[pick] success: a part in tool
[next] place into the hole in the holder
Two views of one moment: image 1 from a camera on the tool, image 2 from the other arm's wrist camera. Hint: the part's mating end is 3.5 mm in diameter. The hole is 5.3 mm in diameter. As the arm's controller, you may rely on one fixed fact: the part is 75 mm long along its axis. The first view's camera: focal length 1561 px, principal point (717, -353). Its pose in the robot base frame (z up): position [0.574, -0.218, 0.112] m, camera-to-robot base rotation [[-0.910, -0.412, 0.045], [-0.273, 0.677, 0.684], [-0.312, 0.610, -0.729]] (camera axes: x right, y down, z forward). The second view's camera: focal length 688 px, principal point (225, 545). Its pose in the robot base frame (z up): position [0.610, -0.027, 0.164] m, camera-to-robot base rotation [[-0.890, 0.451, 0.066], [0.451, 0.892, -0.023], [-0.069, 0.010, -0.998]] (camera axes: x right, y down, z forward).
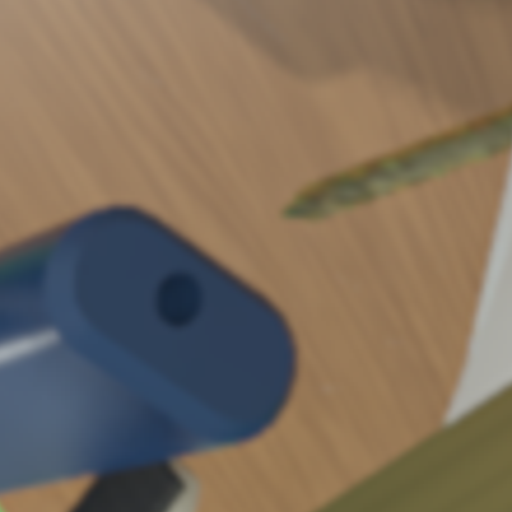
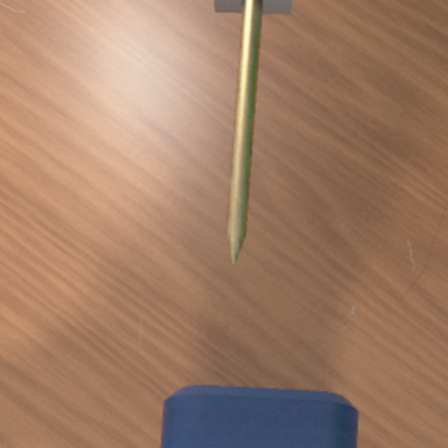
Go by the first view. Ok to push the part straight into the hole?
No. Move the part 4.5 mm toward the bottom of the picture and 0.9 mm to the far side. Then slide it straight in.
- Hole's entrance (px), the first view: (179, 299)
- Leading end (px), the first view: (281, 214)
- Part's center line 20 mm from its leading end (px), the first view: (412, 164)
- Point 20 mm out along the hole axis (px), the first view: (286, 264)
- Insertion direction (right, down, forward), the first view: [-0.71, 0.41, 0.58]
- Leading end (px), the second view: (233, 264)
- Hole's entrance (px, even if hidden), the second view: (248, 398)
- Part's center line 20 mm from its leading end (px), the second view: (242, 148)
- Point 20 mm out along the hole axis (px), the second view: (256, 275)
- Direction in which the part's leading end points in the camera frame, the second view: [-0.07, 1.00, -0.06]
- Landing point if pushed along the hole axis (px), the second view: (224, 400)
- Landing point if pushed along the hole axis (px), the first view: (161, 257)
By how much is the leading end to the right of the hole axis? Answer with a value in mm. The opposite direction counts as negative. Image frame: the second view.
-3.9
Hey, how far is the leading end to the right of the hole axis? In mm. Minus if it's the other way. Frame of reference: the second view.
-3.9
